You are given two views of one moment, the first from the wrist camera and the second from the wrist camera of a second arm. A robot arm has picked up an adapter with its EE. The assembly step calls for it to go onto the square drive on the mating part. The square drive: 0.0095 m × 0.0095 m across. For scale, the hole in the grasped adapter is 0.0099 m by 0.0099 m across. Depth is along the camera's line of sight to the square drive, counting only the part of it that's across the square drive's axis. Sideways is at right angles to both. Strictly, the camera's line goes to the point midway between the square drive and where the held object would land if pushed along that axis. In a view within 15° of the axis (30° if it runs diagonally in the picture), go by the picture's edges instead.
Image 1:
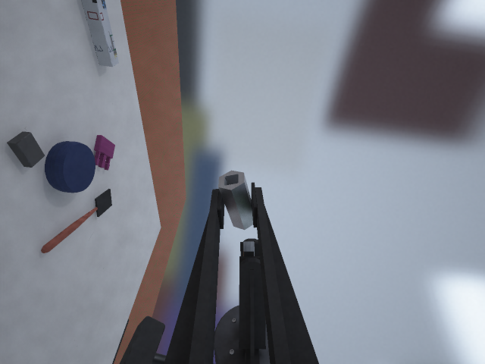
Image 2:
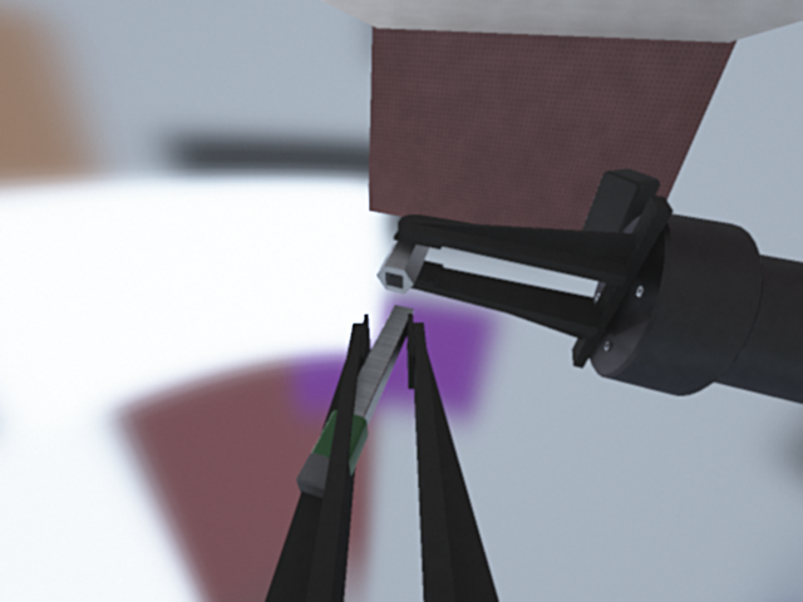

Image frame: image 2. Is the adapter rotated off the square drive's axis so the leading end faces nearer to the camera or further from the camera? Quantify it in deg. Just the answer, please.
Further, 10 deg
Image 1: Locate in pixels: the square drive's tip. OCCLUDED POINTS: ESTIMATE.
(248, 246)
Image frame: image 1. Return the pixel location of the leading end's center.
(244, 219)
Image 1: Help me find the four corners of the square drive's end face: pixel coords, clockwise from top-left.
(243, 241), (254, 241), (254, 251), (243, 251)
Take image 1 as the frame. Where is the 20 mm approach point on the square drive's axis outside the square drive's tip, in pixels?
(248, 231)
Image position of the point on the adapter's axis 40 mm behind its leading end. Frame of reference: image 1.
(232, 184)
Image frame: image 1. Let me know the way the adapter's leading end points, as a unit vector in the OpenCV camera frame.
[0.21, 0.73, 0.65]
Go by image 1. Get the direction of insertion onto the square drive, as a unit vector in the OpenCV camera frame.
[0.03, 0.76, 0.65]
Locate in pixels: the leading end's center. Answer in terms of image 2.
(394, 280)
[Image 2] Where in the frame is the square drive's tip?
(403, 314)
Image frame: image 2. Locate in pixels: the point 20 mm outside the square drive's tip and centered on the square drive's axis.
(414, 290)
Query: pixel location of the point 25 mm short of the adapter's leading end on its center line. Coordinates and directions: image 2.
(408, 250)
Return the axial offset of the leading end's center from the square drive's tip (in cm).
2.06 cm
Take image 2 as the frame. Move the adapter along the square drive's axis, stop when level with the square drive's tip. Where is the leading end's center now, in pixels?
(380, 303)
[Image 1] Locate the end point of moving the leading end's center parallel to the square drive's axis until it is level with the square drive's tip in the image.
(244, 235)
